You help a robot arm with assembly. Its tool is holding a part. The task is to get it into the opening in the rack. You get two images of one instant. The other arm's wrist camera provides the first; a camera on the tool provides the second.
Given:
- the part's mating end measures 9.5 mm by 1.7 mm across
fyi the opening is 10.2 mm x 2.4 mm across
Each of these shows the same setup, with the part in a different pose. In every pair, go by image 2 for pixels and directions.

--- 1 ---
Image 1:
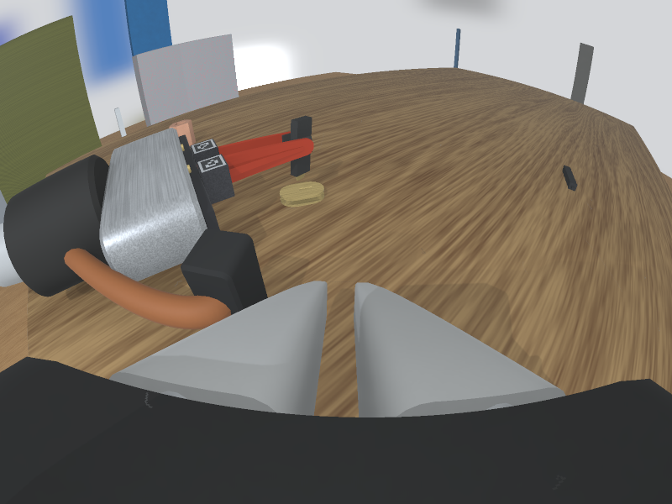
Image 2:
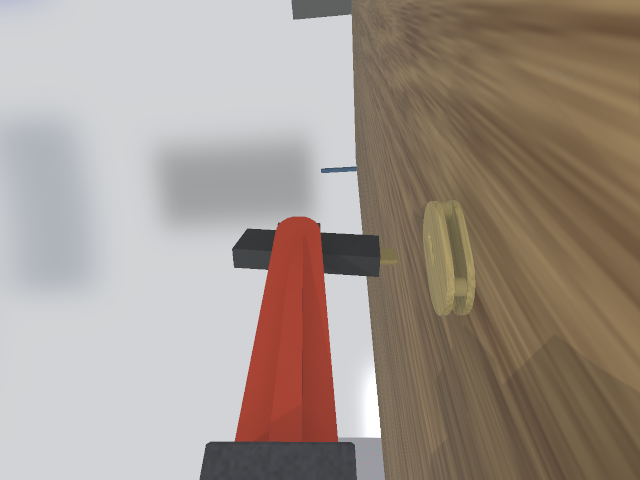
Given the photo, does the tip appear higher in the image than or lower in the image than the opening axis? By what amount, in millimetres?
Lower, 1.9 mm
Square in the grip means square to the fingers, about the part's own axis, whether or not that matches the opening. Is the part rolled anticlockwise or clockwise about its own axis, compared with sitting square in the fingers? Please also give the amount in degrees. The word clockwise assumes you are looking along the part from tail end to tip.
Anticlockwise, 23°
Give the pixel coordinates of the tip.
(396, 256)
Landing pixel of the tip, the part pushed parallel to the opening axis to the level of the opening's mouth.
(435, 254)

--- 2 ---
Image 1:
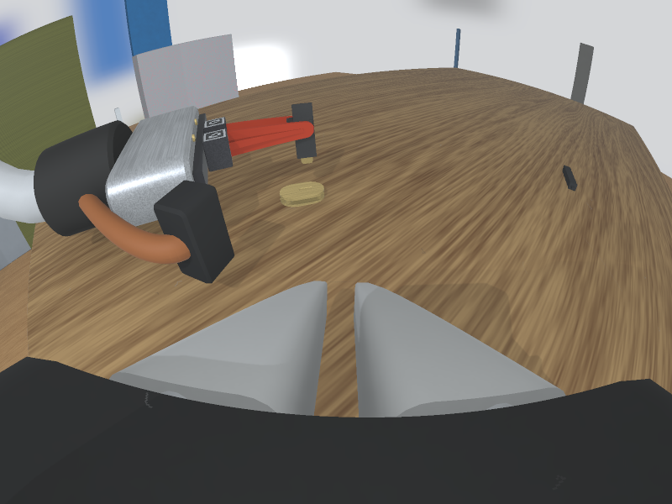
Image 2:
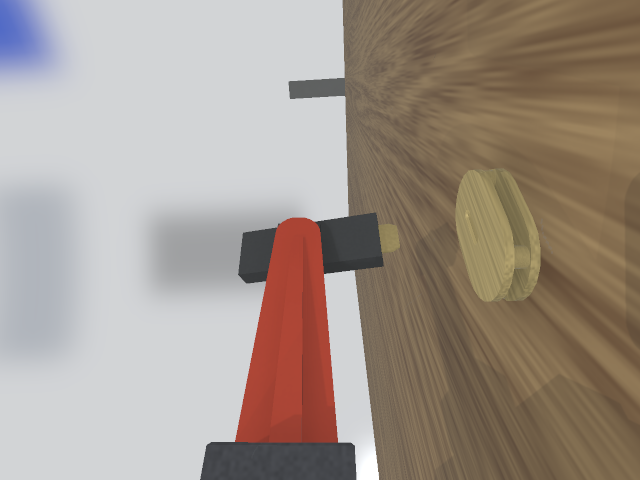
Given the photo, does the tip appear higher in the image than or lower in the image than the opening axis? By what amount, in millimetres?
Lower, 1.9 mm
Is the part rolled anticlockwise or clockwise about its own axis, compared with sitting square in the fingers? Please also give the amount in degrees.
Clockwise, 9°
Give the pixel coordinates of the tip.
(398, 236)
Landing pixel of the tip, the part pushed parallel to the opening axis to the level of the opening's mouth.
(459, 234)

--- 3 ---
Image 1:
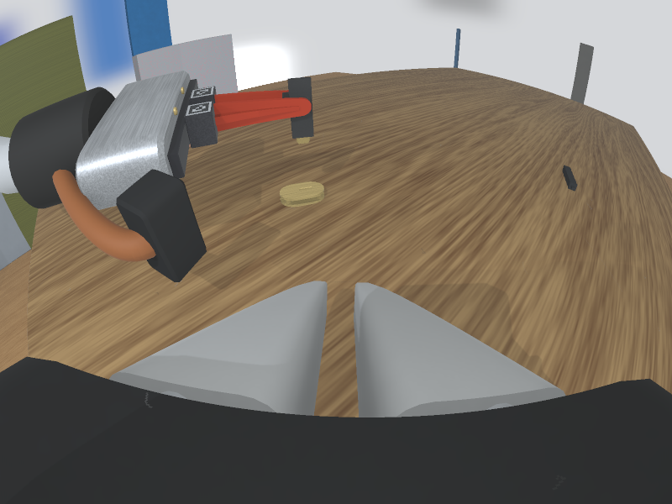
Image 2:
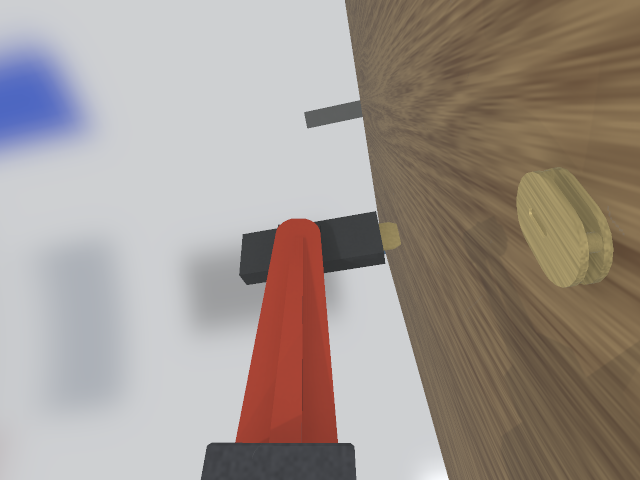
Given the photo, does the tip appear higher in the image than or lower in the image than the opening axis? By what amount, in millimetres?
Higher, 3.1 mm
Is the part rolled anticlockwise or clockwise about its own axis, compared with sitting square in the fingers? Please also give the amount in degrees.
Clockwise, 5°
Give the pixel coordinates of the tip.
(398, 234)
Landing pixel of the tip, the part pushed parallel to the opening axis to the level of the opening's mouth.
(540, 210)

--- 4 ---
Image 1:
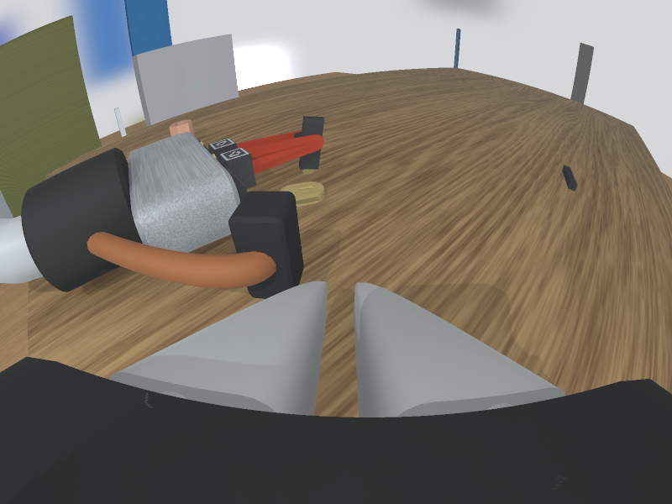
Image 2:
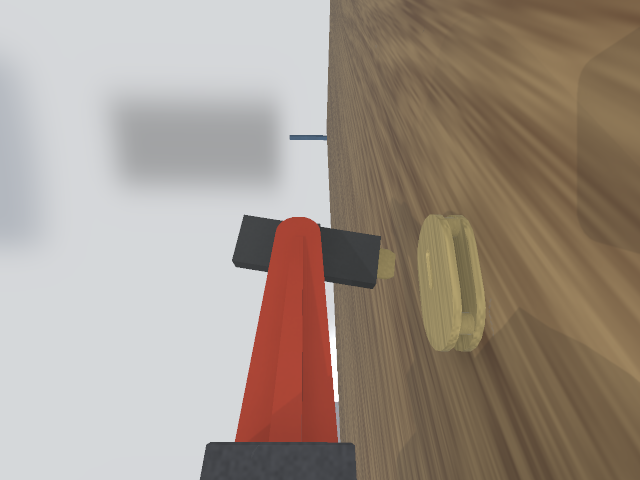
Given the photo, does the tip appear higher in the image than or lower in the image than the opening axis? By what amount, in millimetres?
Higher, 1.0 mm
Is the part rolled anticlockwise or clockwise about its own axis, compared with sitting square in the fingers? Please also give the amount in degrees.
Clockwise, 20°
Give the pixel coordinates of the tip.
(394, 265)
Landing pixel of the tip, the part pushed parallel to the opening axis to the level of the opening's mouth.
(416, 265)
